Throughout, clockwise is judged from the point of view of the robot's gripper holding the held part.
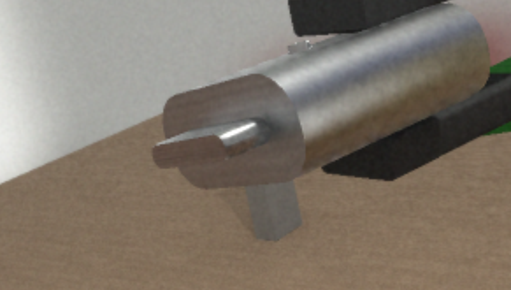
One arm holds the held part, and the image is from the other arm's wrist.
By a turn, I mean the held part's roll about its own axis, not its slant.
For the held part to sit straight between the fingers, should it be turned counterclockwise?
yes
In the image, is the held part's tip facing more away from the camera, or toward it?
toward
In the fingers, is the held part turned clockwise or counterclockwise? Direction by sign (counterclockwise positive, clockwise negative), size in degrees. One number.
-9
